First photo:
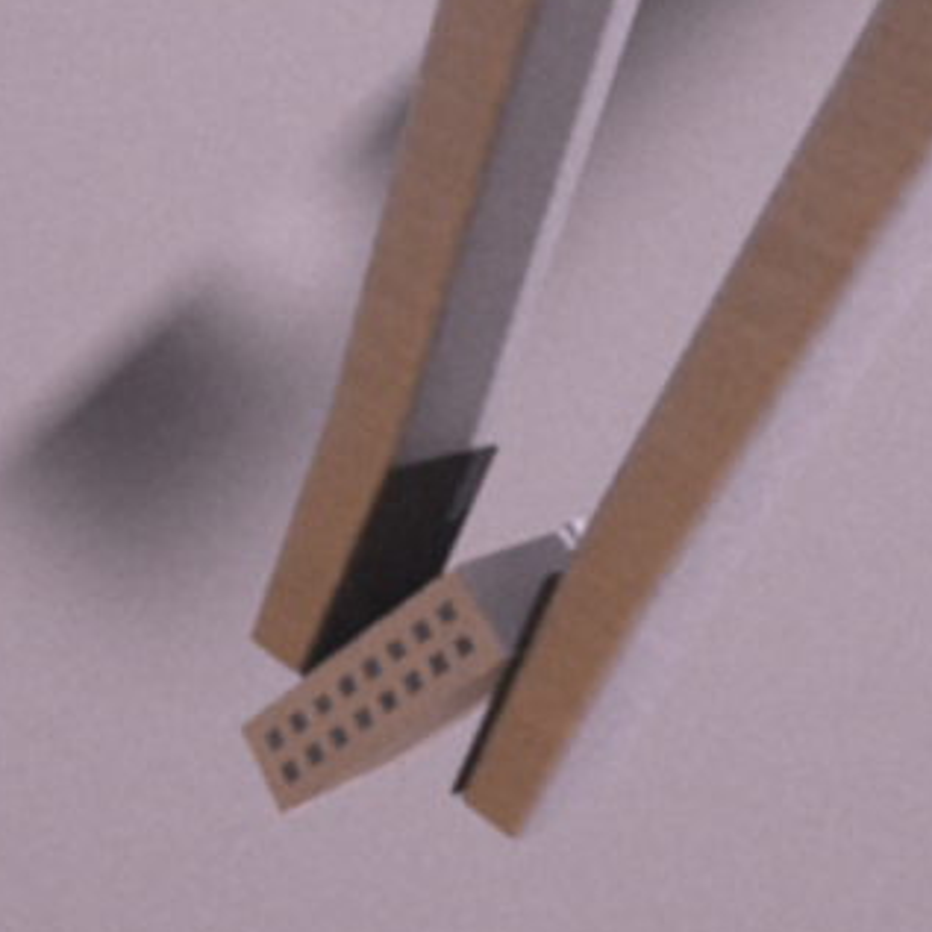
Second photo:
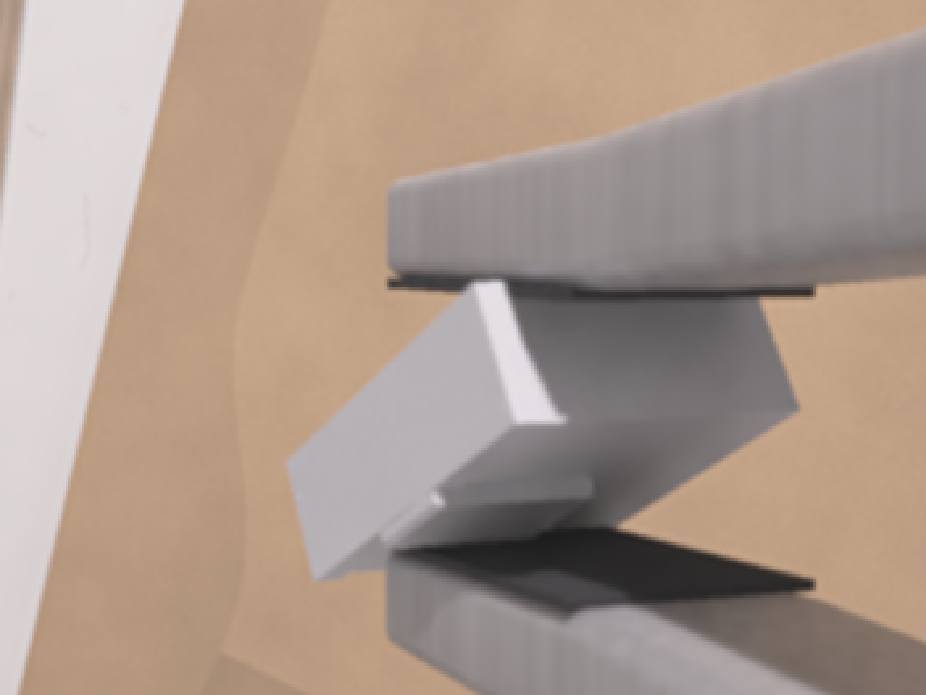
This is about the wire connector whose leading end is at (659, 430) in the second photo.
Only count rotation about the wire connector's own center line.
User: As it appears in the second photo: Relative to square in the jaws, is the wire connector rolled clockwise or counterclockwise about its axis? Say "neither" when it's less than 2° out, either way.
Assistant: Counterclockwise

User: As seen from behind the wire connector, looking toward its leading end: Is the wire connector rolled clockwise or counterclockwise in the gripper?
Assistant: Counterclockwise

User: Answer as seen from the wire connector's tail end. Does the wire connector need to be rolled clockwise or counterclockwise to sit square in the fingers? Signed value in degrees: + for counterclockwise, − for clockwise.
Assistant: -29

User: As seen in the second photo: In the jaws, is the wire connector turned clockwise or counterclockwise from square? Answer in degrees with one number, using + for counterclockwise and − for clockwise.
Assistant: 29
